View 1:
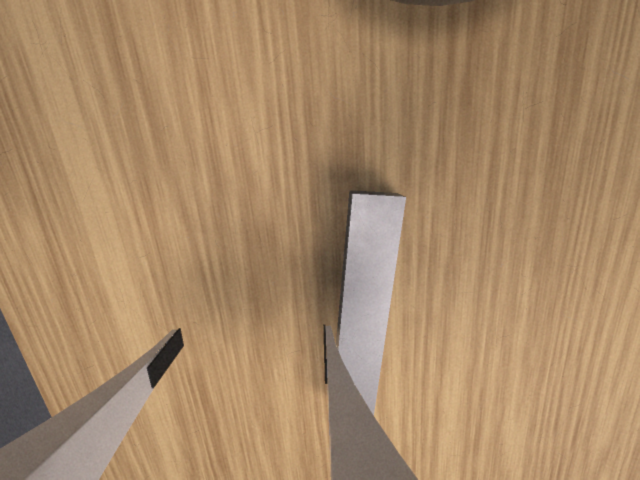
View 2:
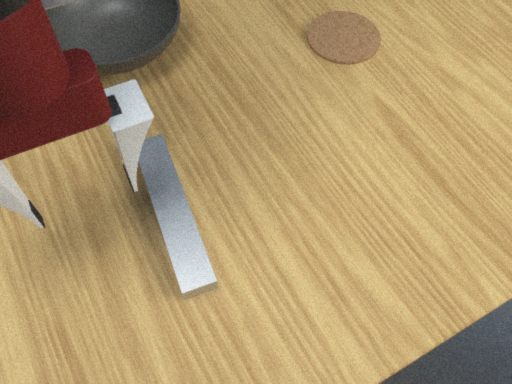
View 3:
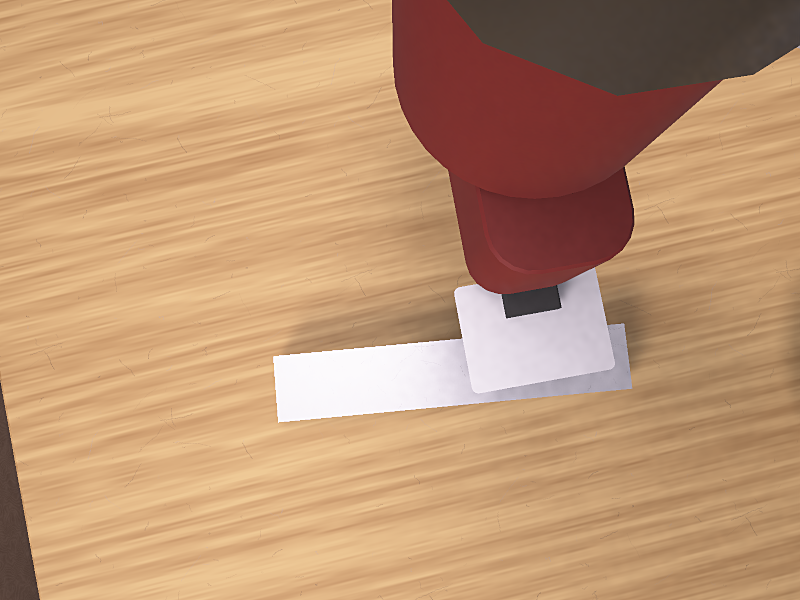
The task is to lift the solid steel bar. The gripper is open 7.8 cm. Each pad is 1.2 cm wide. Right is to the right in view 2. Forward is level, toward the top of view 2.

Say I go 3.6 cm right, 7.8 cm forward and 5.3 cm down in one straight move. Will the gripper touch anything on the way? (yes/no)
yes
